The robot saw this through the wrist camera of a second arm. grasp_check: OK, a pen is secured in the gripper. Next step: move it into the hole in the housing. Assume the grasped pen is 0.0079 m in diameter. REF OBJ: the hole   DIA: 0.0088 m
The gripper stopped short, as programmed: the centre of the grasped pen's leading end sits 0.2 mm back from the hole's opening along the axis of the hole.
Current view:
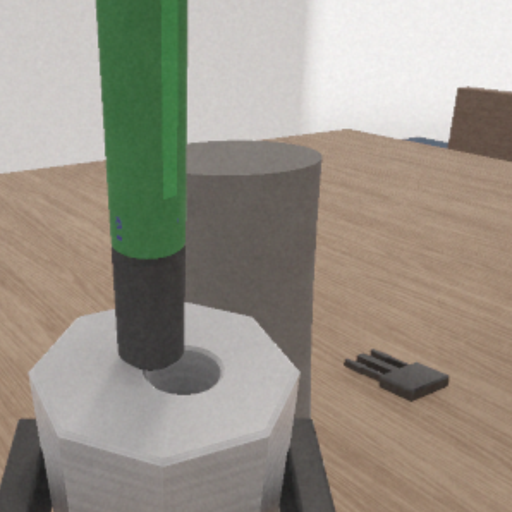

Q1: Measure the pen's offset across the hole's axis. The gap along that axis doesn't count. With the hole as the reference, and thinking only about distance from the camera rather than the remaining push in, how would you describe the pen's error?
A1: Further from the camera than the target
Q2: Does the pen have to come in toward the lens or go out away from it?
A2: in
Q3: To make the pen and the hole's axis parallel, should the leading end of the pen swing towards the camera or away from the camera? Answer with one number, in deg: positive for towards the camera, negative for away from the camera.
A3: 0
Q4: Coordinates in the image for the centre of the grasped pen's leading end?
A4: x=151, y=355
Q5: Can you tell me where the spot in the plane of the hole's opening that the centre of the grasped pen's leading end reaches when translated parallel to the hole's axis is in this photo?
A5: x=151, y=356
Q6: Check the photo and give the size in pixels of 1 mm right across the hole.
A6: 8.5
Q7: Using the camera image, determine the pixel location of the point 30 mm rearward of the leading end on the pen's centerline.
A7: x=144, y=84
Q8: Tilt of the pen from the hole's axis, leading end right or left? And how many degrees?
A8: 0°
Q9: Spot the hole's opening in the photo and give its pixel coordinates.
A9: x=183, y=369
